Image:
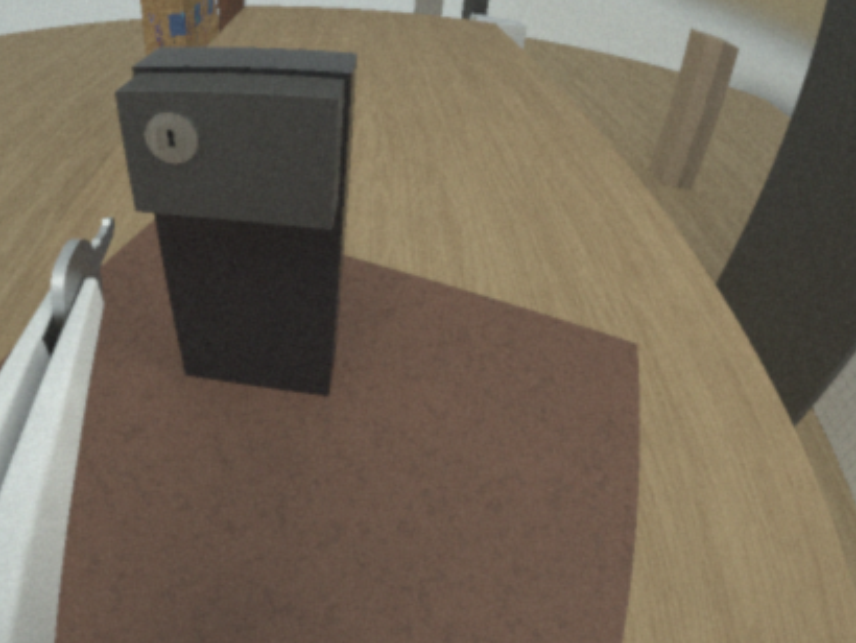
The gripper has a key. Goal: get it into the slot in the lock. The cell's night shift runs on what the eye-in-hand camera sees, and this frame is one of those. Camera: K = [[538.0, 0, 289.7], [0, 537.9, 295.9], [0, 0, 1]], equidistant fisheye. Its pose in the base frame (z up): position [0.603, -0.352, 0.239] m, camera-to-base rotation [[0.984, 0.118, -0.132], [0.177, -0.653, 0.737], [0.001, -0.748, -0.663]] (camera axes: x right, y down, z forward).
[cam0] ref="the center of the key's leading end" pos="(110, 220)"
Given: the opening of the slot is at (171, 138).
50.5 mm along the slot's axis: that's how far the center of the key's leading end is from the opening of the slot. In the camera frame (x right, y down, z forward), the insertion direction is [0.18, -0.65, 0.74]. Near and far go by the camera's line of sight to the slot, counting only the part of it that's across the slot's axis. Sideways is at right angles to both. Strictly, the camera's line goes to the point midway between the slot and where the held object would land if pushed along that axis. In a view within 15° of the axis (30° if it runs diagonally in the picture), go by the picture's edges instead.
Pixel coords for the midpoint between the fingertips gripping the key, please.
(81, 289)
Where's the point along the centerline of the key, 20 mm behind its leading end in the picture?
(91, 264)
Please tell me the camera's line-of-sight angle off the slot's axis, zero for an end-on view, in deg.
33°
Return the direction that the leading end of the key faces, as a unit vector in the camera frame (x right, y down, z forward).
[0.00, -0.67, 0.74]
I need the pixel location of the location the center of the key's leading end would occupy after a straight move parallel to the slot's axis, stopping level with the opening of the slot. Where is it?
(171, 143)
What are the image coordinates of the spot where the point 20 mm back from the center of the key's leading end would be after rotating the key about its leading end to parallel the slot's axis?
(78, 262)
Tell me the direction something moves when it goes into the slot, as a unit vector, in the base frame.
[0.00, 1.00, 0.00]
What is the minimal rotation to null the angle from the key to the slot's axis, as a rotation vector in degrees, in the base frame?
[0, 0, -10]
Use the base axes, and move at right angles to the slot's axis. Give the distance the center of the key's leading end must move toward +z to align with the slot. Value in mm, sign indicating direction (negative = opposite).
+1.9
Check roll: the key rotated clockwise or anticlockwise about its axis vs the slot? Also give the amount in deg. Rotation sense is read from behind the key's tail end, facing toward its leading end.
Unclear from this view: somewhere between 16° clockwise and 17° anticlockwise. A closer look or another angle would help.
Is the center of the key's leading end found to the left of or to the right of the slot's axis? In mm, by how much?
right, 1.3 mm
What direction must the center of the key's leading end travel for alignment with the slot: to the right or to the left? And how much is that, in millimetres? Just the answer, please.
left, 1.3 mm
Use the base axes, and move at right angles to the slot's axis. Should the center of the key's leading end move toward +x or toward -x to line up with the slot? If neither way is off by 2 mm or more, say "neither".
neither
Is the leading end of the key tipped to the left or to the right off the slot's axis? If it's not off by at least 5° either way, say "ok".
left
